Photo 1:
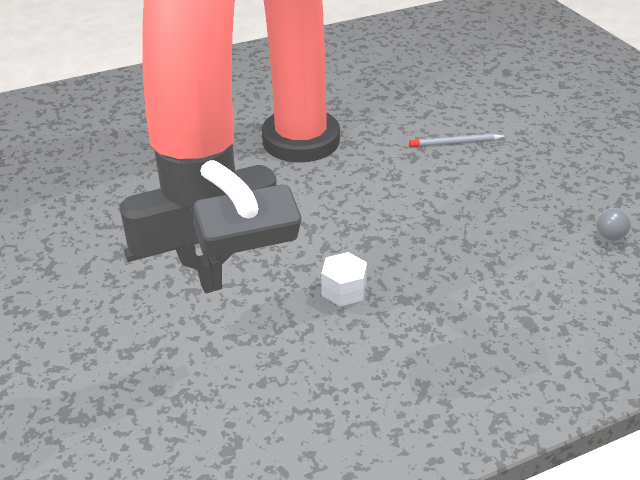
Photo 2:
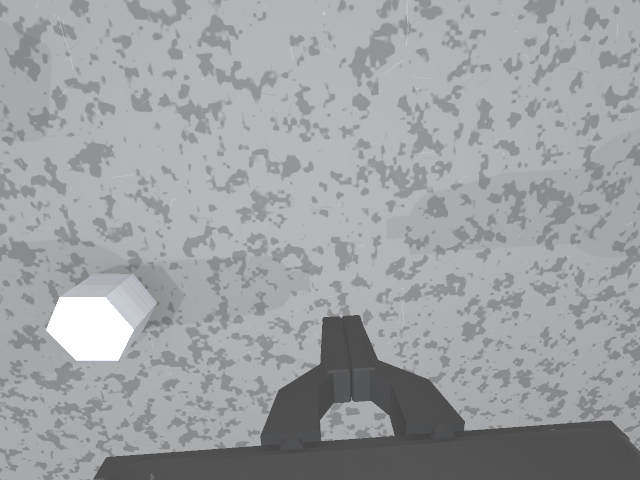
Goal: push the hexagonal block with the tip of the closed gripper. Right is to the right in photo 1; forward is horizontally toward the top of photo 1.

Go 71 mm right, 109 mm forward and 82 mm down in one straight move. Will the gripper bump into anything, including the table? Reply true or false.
true
